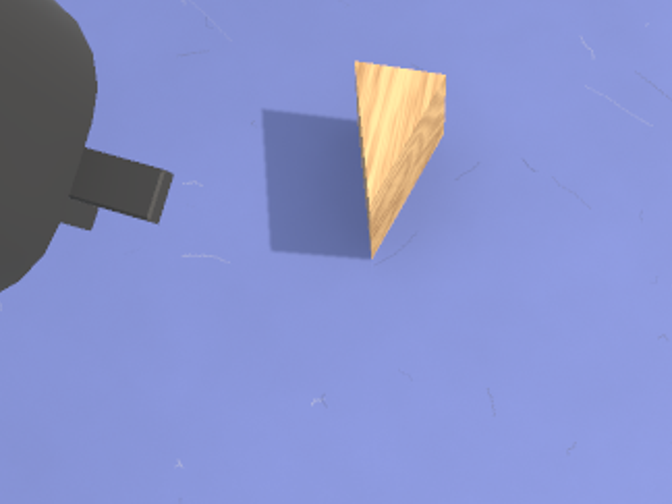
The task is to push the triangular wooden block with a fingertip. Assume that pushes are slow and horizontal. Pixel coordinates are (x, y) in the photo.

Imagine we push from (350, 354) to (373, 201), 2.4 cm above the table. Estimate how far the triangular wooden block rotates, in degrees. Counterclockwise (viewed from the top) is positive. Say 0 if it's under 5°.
0
